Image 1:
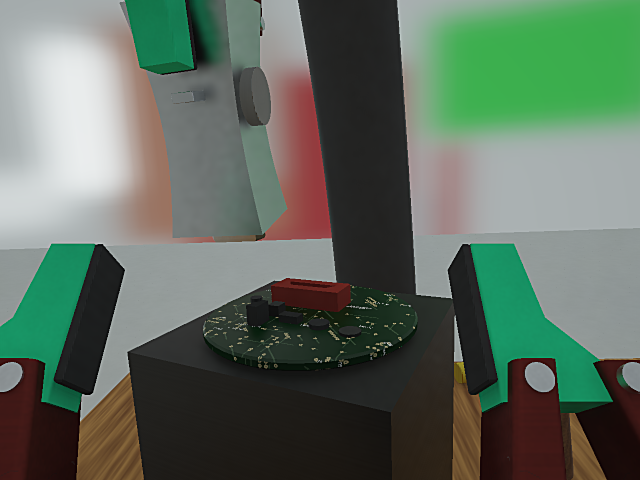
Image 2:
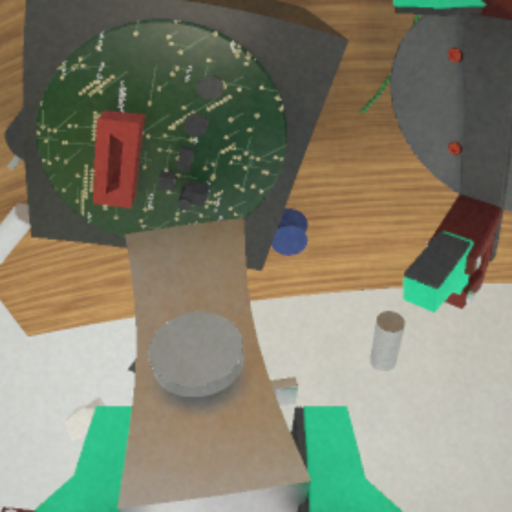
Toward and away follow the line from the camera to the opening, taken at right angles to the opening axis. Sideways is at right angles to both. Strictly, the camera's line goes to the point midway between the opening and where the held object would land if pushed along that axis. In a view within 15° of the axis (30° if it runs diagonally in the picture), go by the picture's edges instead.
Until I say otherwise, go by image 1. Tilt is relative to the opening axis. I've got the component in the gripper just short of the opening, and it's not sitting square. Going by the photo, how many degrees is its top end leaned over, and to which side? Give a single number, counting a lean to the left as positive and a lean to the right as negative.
4.4°

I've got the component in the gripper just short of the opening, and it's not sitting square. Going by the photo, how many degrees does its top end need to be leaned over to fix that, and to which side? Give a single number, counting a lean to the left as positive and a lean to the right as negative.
-4.4°

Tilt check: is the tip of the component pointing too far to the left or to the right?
right

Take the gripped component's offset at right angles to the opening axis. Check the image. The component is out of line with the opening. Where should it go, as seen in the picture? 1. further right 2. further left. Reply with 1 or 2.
1

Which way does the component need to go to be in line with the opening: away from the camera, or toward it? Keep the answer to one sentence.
It needs to go away from the camera.

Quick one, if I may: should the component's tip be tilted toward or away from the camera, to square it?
Toward

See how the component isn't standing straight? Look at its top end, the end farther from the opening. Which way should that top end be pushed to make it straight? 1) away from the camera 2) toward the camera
1
